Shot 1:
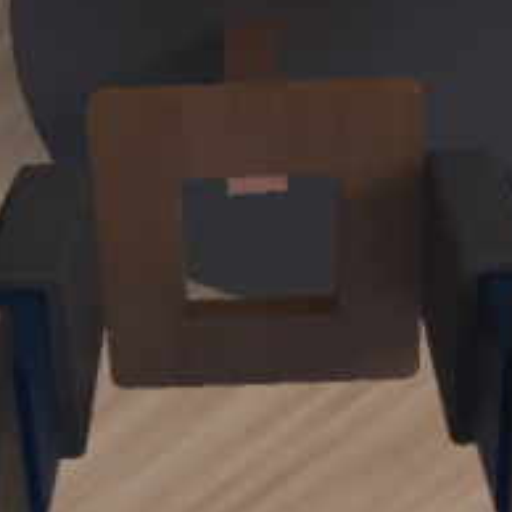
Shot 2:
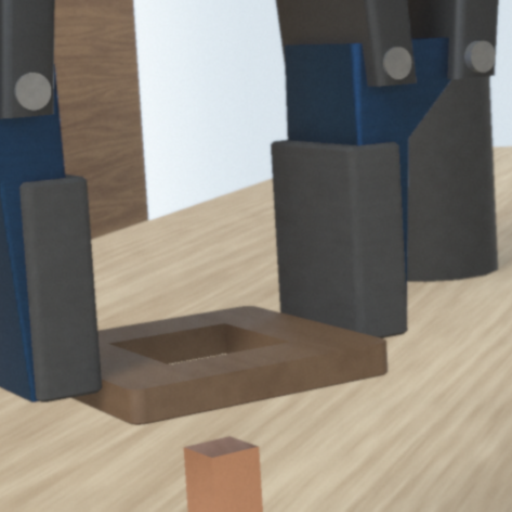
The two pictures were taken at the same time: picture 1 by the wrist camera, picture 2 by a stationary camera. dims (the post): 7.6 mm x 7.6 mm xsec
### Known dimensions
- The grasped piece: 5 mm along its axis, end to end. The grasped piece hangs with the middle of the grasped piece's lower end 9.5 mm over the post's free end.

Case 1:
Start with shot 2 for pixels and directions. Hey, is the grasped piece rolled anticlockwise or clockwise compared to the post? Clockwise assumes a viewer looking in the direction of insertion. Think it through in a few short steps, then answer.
Across its leading end, its midline runs from (70, 399) to (317, 352)
Matched to the post, that would run from (74, 400) to (314, 351)
So it's rolled about 3° clockwise
Answer: clockwise
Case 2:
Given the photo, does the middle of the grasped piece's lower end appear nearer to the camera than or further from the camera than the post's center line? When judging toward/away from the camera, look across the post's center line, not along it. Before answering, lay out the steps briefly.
Shot 2: leading end at (200, 374), post at (221, 446)
Shot 1: leading end at (259, 230), post at (255, 165)
Let g be the gap along the axis, d the offset away from shot 2's camera, and s the offset to the right in shot 2
s ≈ -2.3 mm
In shot 2 it looks 10.2 mm out along the axis: 0.96 g + 0.27 d = 10.2
In shot 1 it looks 8.0 mm out along the axis: 0.42 g + 0.81 d - 0.42 s = 8.0
Solving: g = 9.6 mm, d = 3.7 mm
Answer: further
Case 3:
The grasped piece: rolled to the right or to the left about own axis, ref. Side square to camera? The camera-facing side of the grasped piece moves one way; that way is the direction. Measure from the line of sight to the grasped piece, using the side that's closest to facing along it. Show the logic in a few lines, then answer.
Across its leading end, its midline runs from (70, 399) to (317, 352)
Square to the camera, that would run from (59, 385) to (338, 364)
So it's rolled about 27° to the right
Answer: right
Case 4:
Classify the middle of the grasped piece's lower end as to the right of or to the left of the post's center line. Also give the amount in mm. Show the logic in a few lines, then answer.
Leading end at (200, 374), post at (221, 446)
Gap along the axis ≈ 9.5 mm
Pushed straight on, it lands at (204, 440)
Its miss has a component of 16.2 px to the left
Scale that way ≈ 7.16 px/mm
Offset = 16.2 / 7.16 = 2.3 mm
Answer: 2.3 mm left
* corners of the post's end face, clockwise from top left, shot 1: (223, 140), (283, 135), (287, 189), (228, 194)
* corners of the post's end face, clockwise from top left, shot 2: (183, 447), (229, 436), (259, 446), (211, 457)
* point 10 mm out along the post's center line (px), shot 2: (216, 376)
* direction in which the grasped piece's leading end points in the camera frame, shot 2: [0.05, 0.99, 0.12]
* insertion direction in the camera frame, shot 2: [0.05, 0.99, 0.12]
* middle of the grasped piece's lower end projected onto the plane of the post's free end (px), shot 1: (258, 196)
